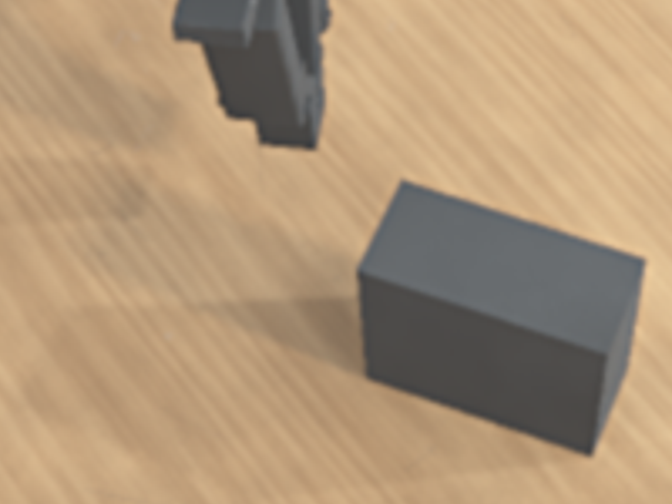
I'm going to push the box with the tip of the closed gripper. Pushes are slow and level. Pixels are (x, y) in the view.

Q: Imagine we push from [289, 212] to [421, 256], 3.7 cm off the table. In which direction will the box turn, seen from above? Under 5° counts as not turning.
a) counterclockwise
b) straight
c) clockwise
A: b
